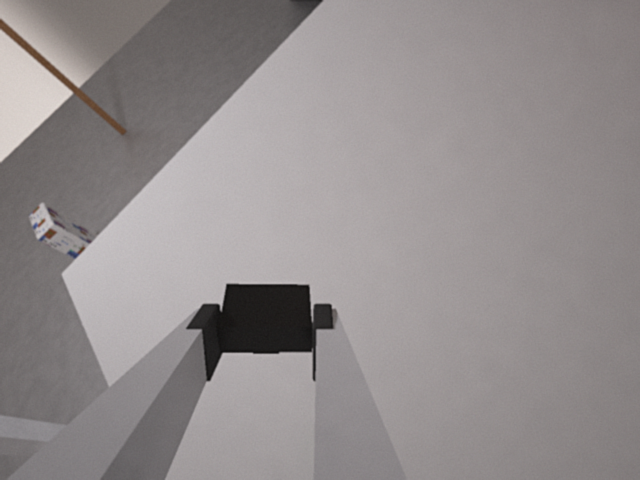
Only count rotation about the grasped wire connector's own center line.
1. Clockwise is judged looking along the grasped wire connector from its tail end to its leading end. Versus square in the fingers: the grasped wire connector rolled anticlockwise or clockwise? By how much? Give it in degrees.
Clockwise, 5 degrees
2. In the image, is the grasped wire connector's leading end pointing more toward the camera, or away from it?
Away
